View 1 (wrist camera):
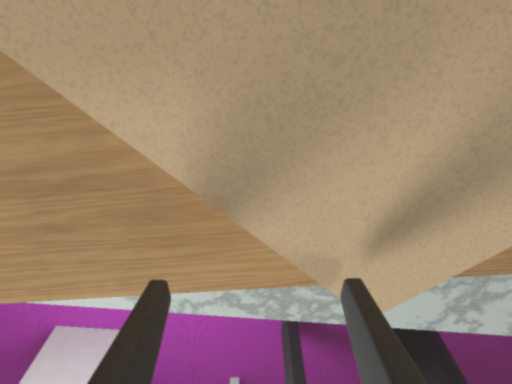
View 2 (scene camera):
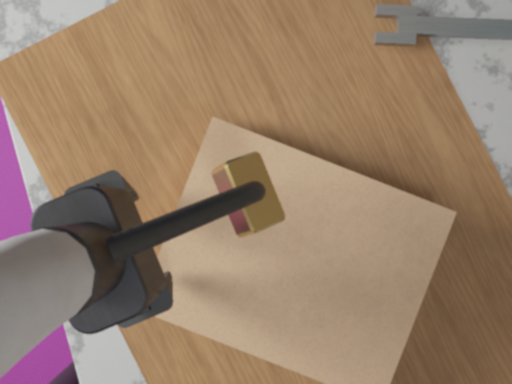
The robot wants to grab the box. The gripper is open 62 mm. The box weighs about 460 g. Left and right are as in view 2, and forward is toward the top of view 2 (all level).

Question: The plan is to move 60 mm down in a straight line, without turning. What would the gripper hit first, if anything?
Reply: The box
